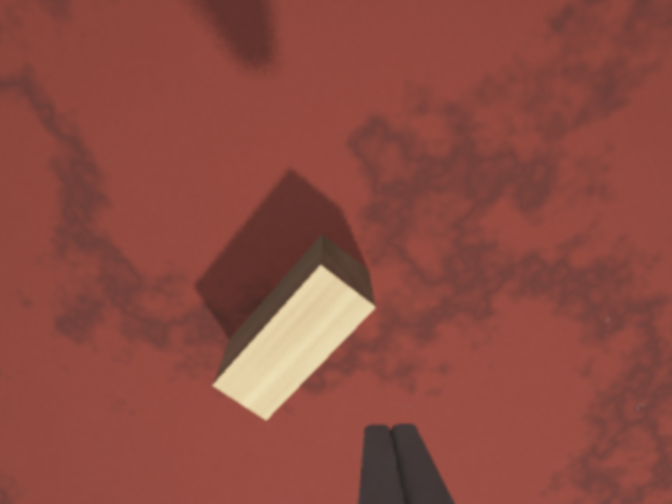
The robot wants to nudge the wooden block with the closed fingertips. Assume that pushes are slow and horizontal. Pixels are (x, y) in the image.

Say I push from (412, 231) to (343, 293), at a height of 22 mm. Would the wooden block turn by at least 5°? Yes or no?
No
